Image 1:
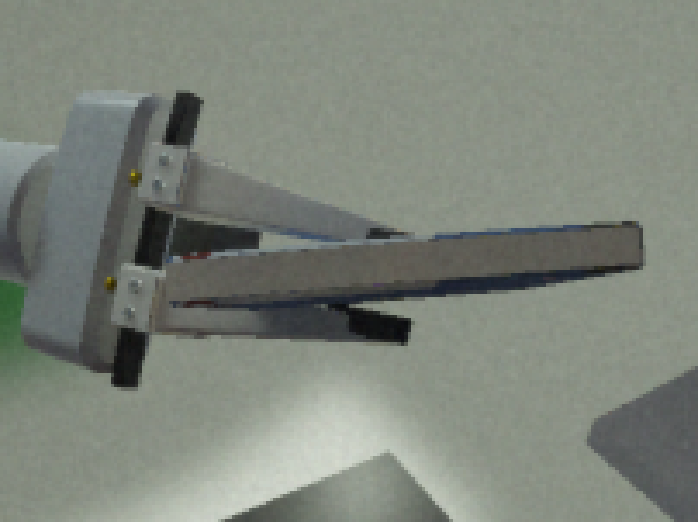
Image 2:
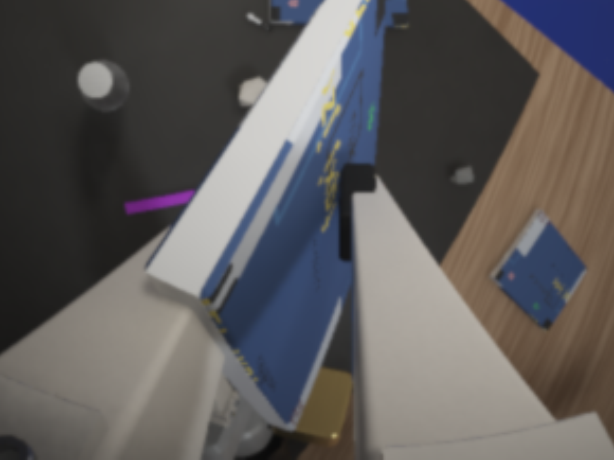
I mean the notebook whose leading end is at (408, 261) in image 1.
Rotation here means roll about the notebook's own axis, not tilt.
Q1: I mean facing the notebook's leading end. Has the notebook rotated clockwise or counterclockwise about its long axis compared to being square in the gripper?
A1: Counterclockwise
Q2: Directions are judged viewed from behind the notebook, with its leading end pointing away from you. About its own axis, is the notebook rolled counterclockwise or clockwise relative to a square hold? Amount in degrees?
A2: Clockwise, 16.9°
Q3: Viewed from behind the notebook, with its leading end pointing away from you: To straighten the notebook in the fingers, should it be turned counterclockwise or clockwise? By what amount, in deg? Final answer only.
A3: Counterclockwise, 16.9°
